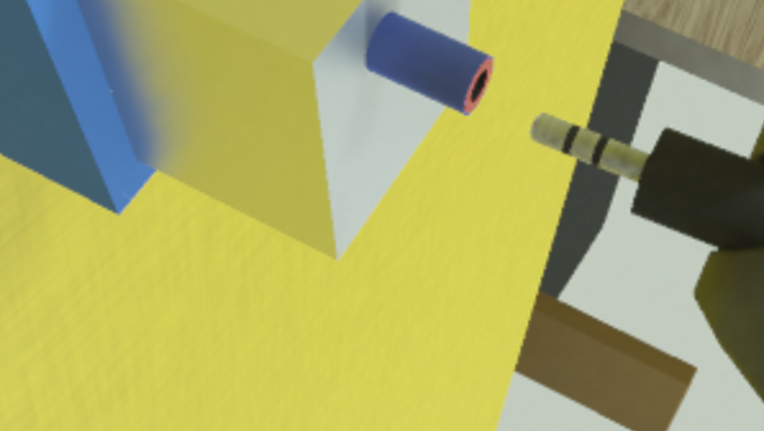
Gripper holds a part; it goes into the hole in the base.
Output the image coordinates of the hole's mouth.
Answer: (478, 85)

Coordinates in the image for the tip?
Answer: (534, 125)

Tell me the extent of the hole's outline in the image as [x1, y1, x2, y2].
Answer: [470, 69, 487, 102]

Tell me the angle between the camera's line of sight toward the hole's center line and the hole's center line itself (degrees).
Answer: 75

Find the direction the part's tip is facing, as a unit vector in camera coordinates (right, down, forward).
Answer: [-0.91, -0.38, 0.18]

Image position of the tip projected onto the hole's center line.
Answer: (539, 113)

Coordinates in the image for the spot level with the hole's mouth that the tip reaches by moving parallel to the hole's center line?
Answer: (473, 97)

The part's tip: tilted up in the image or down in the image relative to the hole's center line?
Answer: Down

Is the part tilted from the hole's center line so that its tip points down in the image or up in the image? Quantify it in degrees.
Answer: 3 degrees down
